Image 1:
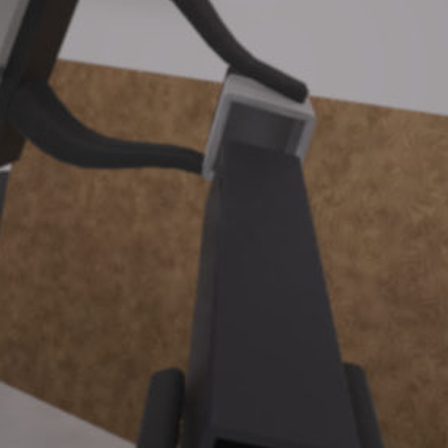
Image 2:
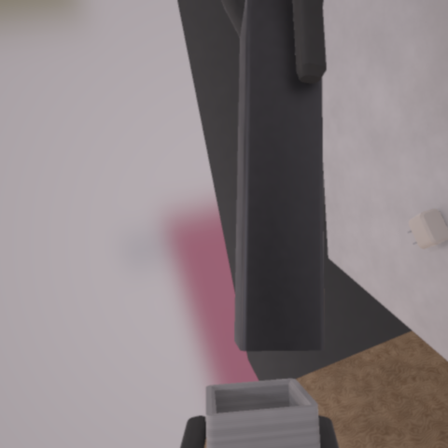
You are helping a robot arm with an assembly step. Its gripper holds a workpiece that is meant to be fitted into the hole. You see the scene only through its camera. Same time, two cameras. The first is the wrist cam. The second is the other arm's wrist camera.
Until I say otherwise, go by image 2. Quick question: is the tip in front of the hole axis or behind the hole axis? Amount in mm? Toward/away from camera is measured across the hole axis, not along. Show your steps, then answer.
Image 2: tip at (276, 344), hole at (256, 394)
Image 1: tip at (252, 183), hole at (258, 147)
Let g be the gap along the axis, d the offset away from image 2's camera, and s the offset to the right in image 2
s ≈ 5.5 mm
In image 2 it looks 11.5 mm out along the axis: 0.96 g + 0.28 d - 0.01 s = 11.5
In image 1 it looks -2.0 mm across the axis (right is positive): 0.89 d - 0.46 s = -2.0
Solving: g = 11.9 mm, d = 0.6 mm
So: behind, 0.6 mm
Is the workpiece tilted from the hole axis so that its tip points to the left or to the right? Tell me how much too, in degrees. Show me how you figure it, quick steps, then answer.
Tip at (276, 344)
50 mm back along its center line: (277, 154)
If it were straight, that would be at (267, 152)
The difference has a component of 10.4 px to the right
At about 3.74 px/mm, that's 10.4 / 3.74 = 2.8 mm
Its back end leans asin(2.8 / 50) = 3° that way, so its tip points to the left
So: left, 3°
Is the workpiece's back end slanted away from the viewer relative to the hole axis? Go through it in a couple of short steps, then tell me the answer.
Tip at (276, 344)
50 mm back along its center line: (277, 154)
If it were straight, that would be at (267, 152)
The difference has a component of 2.0 px away from the viewer
At about 1.16 px/mm, that's 2.0 / 1.16 = 1.7 mm
Its back end leans asin(1.7 / 50) = 2° that way, so its tip points toward the viewer
So: yes
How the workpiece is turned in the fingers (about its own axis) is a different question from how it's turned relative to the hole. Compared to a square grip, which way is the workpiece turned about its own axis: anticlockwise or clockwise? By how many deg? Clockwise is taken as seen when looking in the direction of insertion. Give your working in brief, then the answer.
Across its tip, its midline runs from (236, 345) to (314, 344)
Square in the fingers, that would run from (239, 346) to (309, 343)
So it's rolled about 17° clockwise
So: clockwise, 17°
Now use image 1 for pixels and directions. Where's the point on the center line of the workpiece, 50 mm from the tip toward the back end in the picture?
(257, 307)
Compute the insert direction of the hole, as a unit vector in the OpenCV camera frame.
[-0.02, -0.23, 0.97]
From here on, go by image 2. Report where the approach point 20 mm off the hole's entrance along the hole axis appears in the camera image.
(253, 313)
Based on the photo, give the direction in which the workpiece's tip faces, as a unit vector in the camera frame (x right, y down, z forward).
[-0.01, 0.99, -0.12]
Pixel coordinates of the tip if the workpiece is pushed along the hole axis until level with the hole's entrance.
(278, 393)
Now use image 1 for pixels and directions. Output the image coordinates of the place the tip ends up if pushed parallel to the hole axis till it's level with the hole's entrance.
(252, 166)
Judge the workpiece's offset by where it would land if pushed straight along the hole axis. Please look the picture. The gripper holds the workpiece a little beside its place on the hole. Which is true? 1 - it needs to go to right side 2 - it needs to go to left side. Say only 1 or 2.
1
